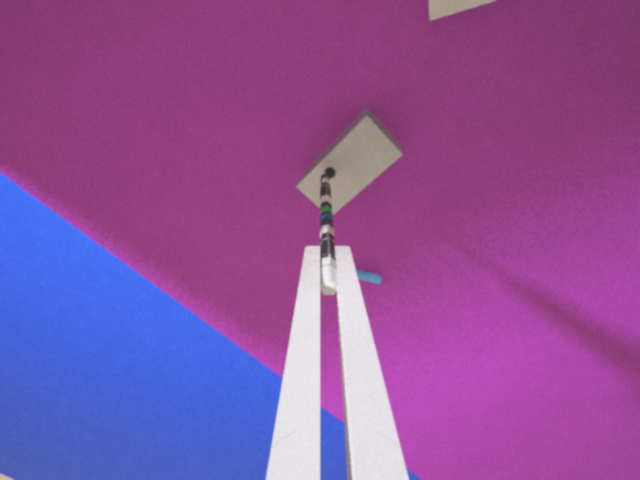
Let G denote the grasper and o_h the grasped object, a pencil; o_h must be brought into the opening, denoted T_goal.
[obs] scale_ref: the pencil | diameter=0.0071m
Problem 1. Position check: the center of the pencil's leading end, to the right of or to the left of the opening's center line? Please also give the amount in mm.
Left, 3.5 mm
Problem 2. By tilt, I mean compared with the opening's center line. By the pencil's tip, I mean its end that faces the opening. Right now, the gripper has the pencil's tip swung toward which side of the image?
Left
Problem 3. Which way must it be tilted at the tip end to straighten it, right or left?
right
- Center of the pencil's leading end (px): (324, 173)
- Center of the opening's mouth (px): (329, 173)
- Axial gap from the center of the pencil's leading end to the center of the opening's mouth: 2.5 mm
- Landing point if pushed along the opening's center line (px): (325, 172)
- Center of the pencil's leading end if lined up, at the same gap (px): (329, 174)
